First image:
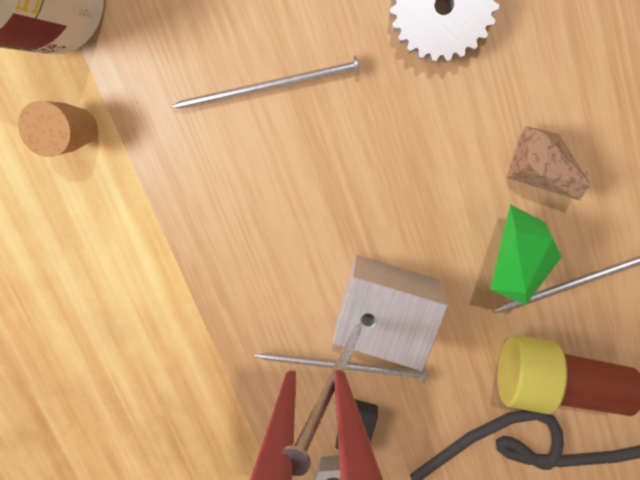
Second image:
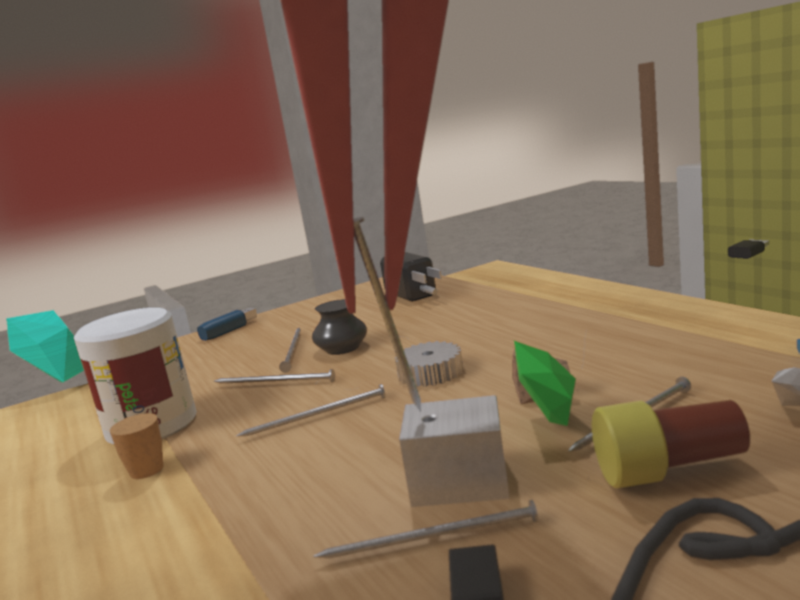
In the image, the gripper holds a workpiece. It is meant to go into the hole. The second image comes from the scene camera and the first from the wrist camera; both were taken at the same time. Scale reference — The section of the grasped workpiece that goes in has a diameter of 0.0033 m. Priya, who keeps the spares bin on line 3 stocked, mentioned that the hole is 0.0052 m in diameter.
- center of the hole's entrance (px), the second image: (429, 418)
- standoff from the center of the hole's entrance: 3 mm
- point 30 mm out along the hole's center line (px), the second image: (417, 342)
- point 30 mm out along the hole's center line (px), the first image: (366, 361)
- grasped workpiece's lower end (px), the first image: (360, 323)

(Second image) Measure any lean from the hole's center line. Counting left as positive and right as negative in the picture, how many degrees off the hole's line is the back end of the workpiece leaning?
9.3°
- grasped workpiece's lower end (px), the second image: (420, 411)
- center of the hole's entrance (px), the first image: (368, 320)
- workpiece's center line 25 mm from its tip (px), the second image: (399, 350)
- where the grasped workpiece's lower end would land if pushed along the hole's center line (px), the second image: (421, 419)

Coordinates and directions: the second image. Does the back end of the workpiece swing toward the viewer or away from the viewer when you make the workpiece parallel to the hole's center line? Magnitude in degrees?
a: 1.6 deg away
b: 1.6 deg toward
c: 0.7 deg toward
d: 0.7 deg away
a
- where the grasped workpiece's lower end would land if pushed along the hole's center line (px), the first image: (360, 319)
